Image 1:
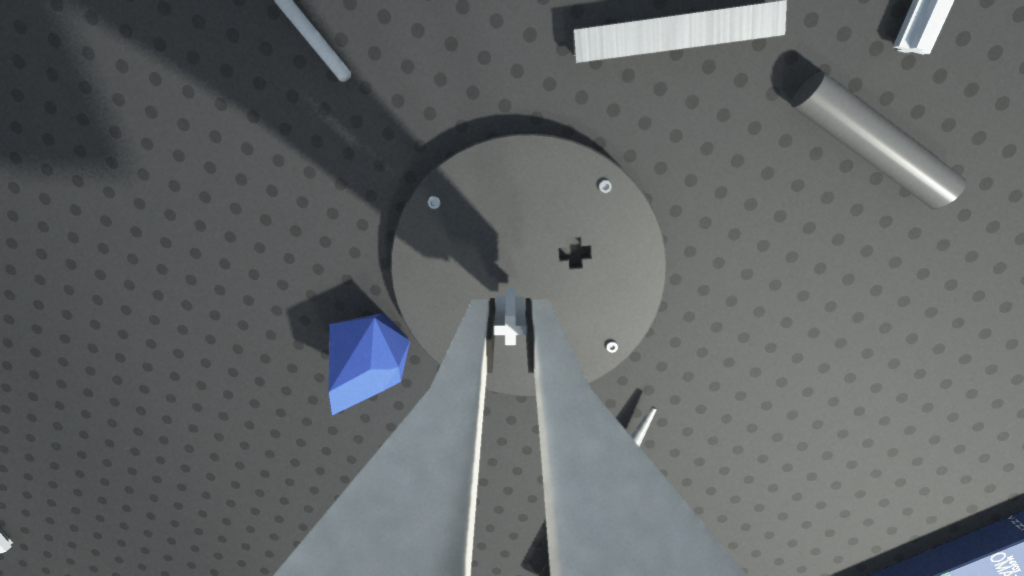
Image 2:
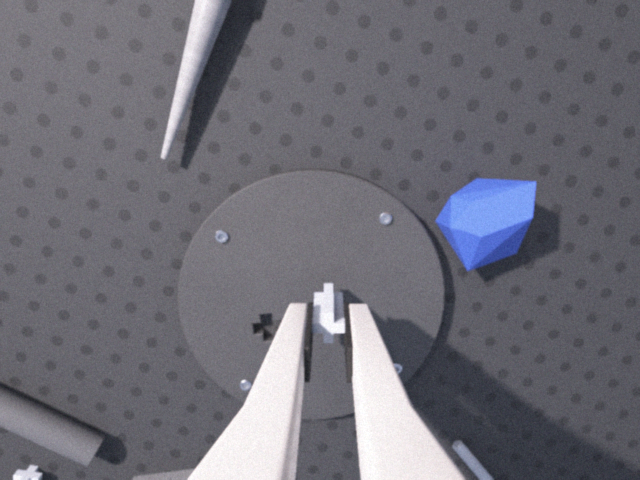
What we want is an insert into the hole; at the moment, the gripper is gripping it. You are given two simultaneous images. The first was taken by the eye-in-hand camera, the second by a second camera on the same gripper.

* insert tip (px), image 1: [510, 300]
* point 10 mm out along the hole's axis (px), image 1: [576, 261]
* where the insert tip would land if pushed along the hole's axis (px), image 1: [511, 292]
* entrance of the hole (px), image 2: [267, 327]
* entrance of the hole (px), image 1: [574, 253]
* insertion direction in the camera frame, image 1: [0.05, -0.34, 0.94]
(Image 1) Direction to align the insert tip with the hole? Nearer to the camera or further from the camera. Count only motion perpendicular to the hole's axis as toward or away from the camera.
nearer
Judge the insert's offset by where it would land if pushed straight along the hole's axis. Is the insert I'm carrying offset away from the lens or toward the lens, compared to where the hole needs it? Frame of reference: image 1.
It's offset away from the lens.
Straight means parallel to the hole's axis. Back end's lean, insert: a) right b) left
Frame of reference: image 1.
a
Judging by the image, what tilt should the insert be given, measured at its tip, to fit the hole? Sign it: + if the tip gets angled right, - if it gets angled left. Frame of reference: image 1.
3.0°
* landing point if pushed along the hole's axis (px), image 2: [327, 288]
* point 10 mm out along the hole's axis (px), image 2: [265, 340]
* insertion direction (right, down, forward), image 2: [-0.03, -0.26, 0.97]
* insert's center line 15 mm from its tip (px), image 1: [510, 317]
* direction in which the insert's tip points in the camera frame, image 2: [0.02, -0.26, 0.96]
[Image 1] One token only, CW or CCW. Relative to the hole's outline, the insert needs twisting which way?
CCW
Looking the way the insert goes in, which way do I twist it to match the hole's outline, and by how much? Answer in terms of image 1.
Counterclockwise, 5.9°
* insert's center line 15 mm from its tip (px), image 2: [328, 314]
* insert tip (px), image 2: [328, 296]
